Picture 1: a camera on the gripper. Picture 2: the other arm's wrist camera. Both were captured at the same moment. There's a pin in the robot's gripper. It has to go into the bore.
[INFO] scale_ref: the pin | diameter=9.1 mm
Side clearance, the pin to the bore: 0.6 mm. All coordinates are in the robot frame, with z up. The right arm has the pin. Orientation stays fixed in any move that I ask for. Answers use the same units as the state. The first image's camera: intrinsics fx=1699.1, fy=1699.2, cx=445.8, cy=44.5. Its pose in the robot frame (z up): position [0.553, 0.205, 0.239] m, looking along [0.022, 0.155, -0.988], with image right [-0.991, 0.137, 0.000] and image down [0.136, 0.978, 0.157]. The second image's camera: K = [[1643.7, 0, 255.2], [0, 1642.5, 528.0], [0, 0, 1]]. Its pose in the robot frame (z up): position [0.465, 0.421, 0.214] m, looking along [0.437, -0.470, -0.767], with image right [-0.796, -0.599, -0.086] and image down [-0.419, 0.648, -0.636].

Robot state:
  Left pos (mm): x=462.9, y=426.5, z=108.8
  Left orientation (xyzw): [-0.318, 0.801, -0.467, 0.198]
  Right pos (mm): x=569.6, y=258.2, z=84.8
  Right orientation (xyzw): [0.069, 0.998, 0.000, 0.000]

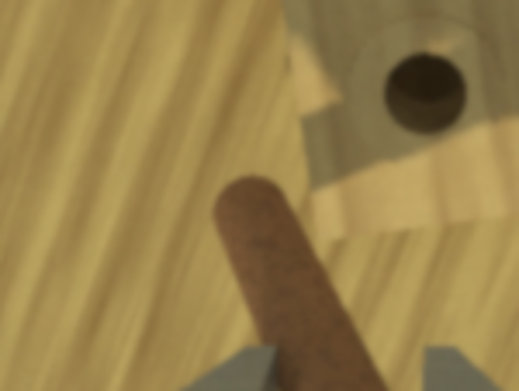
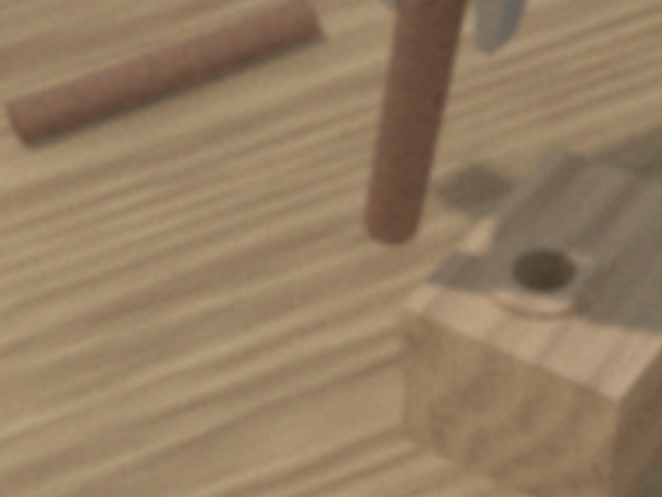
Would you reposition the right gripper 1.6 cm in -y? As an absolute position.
x=569.6, y=242.2, z=84.8
